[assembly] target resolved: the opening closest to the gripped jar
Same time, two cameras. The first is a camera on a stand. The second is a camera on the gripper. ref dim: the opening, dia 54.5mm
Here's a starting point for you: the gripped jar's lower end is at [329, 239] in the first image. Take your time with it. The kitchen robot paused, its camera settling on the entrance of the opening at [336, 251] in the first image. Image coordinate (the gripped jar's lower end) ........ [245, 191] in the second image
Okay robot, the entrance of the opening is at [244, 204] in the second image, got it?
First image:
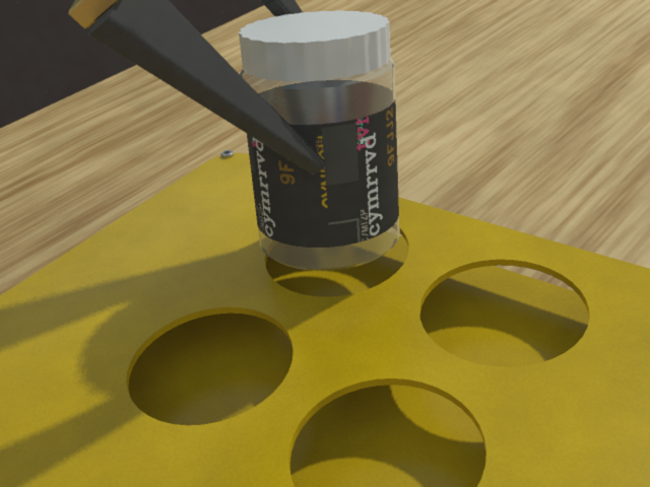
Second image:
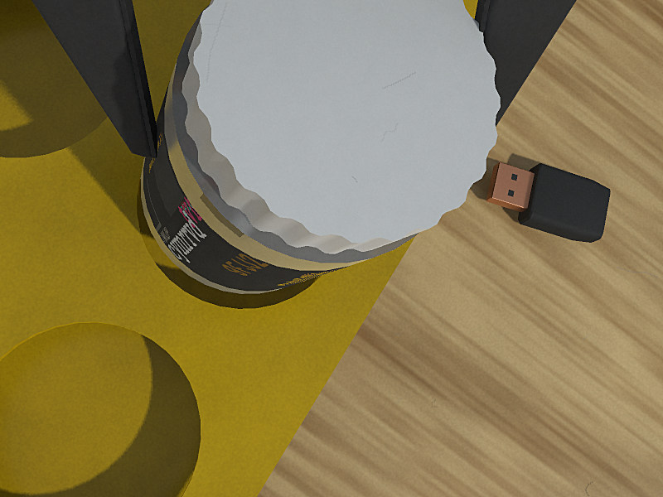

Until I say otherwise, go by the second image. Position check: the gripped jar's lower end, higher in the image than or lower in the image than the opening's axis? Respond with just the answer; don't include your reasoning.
Higher
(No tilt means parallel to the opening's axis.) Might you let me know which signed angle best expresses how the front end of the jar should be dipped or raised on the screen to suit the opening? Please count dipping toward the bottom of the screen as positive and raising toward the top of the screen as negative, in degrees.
+2°
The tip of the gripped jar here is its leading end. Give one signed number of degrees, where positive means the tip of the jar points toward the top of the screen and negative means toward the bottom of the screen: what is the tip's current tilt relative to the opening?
2
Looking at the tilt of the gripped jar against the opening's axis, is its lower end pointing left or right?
Left
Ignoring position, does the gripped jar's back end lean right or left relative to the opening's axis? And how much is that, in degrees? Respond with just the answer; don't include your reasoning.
9 deg right
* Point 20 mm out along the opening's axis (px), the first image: [330, 206]
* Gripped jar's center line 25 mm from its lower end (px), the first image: [325, 177]
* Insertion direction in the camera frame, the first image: [0.12, 0.81, 0.57]
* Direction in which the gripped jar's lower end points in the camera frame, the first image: [0.07, 0.89, 0.44]
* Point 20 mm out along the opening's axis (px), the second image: [250, 183]
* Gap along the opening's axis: 5.3 mm
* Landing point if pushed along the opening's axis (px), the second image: [244, 197]
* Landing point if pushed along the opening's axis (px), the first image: [331, 251]
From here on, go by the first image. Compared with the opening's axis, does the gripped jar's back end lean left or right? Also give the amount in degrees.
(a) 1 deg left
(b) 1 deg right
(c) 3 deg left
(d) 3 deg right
d
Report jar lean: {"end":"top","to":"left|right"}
{"end":"top","to":"right"}
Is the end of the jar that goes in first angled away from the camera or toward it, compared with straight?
toward
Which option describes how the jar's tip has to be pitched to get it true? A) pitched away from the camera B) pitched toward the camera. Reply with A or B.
A
